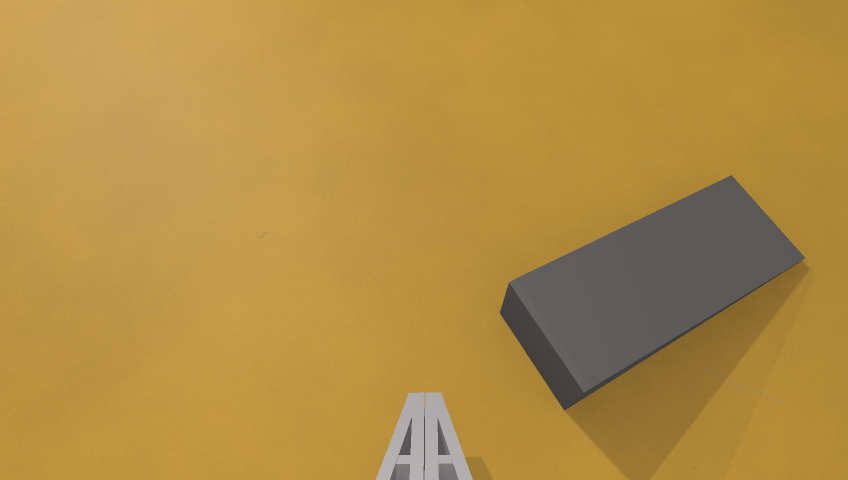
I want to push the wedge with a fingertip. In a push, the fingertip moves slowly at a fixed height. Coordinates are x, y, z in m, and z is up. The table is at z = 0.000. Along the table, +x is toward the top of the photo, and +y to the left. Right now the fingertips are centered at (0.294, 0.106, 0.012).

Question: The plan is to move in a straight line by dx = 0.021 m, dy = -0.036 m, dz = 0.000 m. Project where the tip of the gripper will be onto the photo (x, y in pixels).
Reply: (573, 327)

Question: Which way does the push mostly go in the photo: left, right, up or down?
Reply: right

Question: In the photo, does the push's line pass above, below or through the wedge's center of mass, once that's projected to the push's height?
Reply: Through it

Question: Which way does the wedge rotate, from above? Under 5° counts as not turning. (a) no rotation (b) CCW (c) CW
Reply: a
